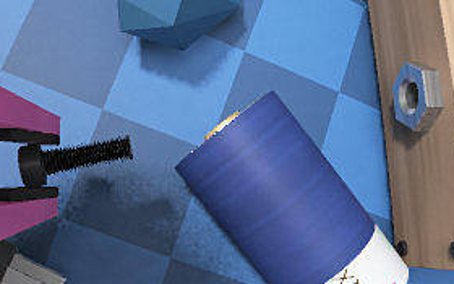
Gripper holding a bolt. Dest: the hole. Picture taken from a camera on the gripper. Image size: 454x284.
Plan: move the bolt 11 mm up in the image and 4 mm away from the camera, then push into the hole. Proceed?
No. Tilt the bolt's tail end 7° up in the image, pivoting on its tip. Then make that move, and guide it straight in.
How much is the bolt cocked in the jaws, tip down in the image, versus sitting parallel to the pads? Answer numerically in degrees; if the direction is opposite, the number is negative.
-12
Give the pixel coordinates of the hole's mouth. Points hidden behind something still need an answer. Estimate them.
(408, 95)
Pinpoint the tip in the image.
(130, 147)
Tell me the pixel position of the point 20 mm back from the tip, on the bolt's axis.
(42, 163)
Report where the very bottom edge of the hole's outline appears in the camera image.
(408, 109)
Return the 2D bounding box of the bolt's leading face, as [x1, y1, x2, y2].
[128, 134, 133, 159]
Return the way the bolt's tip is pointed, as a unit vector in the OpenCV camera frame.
[0.94, -0.19, 0.29]
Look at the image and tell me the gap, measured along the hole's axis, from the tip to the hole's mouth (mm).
72 mm
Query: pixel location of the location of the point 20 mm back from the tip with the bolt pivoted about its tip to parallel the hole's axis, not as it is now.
(40, 151)
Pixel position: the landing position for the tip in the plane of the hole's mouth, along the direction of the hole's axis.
(416, 135)
